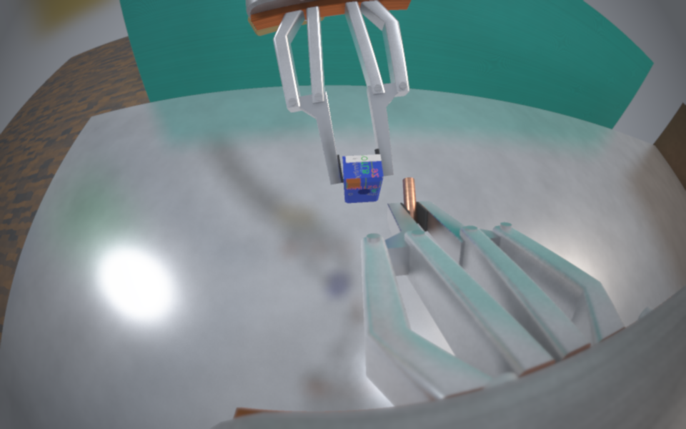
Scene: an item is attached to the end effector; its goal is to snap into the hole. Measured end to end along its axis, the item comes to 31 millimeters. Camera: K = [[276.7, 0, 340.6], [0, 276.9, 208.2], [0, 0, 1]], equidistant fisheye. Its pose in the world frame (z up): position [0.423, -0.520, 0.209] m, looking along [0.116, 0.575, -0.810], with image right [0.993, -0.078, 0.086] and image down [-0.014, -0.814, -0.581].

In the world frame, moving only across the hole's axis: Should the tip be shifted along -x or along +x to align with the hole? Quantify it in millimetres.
-x, 21.6 mm

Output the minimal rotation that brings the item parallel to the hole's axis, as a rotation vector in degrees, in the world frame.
[0, -1, 6]

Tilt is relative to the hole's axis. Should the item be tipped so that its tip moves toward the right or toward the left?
Its tip should move toward the left.

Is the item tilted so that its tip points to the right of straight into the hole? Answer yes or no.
yes

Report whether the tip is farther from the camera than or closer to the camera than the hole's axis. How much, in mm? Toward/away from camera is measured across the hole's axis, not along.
Closer, 7.9 mm

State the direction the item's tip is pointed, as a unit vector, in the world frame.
[0.10, 0.97, 0.23]

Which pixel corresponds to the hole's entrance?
[364, 191]

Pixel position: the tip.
[408, 180]

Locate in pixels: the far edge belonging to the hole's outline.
[365, 194]

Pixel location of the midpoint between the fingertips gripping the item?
[409, 211]

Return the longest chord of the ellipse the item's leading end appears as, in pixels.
12 px

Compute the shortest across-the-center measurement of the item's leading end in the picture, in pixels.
6 px

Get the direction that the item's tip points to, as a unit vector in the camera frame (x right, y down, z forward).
[0.04, -0.92, 0.38]

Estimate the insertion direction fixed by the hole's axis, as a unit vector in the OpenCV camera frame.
[-0.06, -0.93, 0.38]

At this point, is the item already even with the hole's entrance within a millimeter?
Yes

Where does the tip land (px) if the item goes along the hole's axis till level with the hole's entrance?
[408, 179]

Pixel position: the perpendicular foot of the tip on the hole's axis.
[364, 192]
